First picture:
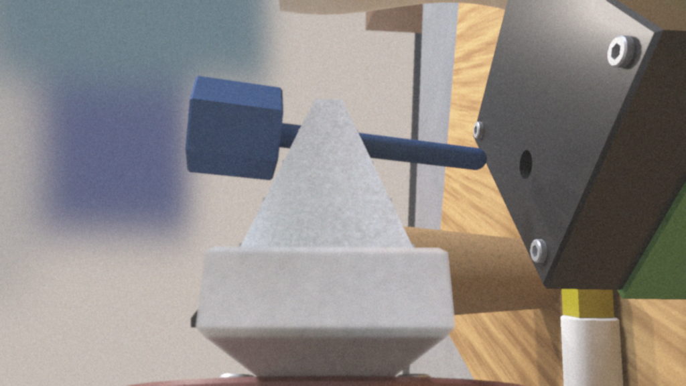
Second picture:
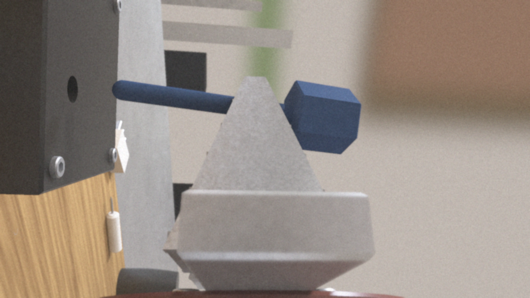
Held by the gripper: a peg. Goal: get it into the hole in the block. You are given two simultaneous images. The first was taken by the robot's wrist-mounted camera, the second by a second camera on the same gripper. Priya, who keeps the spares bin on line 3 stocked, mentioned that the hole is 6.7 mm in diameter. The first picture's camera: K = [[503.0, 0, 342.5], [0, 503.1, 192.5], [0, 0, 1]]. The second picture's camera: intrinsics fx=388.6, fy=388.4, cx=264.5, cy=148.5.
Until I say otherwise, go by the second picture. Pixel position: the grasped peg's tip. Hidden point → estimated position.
x=112, y=88

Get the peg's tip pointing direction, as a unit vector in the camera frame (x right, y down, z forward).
[-0.96, -0.11, -0.25]

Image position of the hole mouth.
x=72, y=89

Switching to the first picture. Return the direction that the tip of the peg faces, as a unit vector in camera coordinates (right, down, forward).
[0.97, 0.10, 0.22]

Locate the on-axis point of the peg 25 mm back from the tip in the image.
x=380, y=147

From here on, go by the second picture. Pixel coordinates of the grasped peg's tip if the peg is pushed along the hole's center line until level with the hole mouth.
x=73, y=86

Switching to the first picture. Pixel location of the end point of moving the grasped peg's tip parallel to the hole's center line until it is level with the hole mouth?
x=525, y=161

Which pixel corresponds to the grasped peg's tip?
x=485, y=160

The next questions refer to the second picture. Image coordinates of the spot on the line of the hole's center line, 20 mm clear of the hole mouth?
x=155, y=94

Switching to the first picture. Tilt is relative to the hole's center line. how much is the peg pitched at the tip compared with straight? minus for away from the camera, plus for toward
-8°

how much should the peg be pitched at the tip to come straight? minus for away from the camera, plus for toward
+8°

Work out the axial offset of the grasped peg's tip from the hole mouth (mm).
9.3

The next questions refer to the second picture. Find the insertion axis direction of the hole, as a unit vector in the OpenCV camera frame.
[-0.99, -0.04, -0.10]

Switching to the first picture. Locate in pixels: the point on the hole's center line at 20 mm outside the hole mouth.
x=439, y=161

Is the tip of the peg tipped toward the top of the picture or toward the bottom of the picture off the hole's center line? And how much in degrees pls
5 degrees down

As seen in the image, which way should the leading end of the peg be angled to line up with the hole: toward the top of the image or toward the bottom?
top

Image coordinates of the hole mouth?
x=525, y=164

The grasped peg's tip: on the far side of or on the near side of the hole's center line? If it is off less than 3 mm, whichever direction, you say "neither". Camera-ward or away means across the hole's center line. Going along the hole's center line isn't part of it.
neither

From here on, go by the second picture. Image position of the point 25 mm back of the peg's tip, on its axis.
x=211, y=102

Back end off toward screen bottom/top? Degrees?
Toward screen bottom, 5°

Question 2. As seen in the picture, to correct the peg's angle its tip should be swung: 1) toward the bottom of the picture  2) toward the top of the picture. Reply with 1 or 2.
1

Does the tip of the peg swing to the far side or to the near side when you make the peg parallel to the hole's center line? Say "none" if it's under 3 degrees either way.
Far side

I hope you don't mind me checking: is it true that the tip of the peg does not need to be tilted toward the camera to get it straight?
Yes
